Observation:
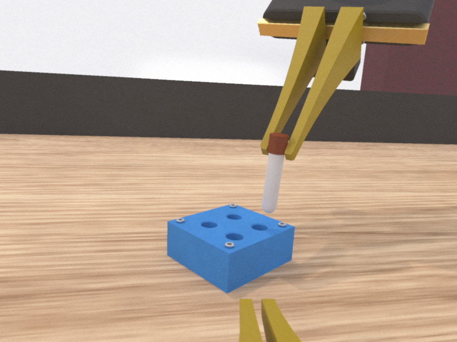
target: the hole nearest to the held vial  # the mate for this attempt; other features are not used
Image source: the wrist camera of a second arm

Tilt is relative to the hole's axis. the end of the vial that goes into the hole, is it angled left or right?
left

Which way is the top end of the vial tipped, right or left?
It's tipped right.

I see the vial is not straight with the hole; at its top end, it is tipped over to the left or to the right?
It is tipped to the right.

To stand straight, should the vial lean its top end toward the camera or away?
away

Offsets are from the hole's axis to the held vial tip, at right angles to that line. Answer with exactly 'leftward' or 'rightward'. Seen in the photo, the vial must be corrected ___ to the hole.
leftward

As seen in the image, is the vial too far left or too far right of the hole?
Too far right

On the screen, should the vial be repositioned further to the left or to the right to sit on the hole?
It should be repositioned further to the left.
